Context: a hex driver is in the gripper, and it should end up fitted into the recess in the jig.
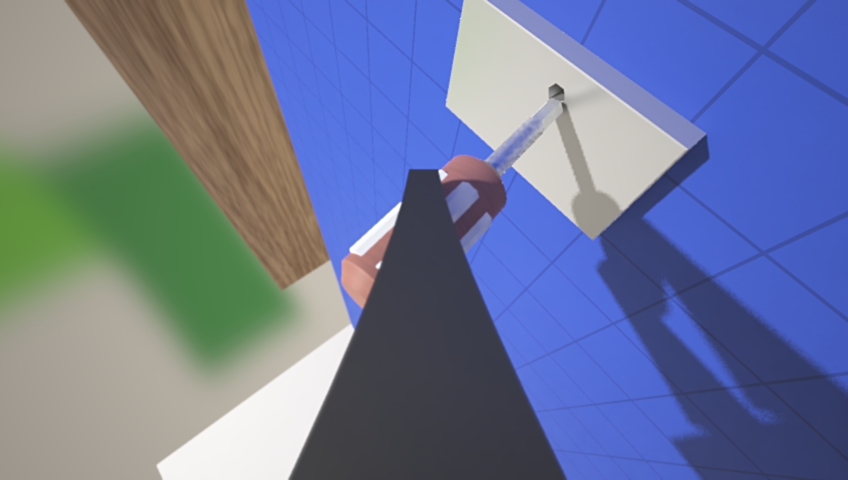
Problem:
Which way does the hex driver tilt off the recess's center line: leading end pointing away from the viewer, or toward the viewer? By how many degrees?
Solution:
3° away

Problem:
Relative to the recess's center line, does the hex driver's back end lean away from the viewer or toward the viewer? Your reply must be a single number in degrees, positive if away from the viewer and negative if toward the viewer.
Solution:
-3

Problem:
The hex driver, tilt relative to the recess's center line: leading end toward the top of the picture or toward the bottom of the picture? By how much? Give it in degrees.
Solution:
10° up

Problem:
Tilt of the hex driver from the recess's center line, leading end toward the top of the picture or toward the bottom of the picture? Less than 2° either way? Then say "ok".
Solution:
up

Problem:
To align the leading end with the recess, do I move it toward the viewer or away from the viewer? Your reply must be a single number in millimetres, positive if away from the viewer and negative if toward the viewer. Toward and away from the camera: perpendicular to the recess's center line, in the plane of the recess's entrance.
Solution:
-1.0

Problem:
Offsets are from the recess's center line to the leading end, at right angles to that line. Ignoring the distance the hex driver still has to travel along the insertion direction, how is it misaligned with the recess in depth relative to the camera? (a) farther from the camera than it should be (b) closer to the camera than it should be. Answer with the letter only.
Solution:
a
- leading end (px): x=554, y=106
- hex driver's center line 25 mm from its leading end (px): x=501, y=160
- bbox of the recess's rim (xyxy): [548, 83, 564, 104]
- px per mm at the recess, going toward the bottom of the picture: 3.8
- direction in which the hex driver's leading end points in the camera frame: [0.65, -0.66, 0.38]
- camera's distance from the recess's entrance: 11.1 cm
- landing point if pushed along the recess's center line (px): x=558, y=104
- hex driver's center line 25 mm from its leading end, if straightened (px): x=488, y=148
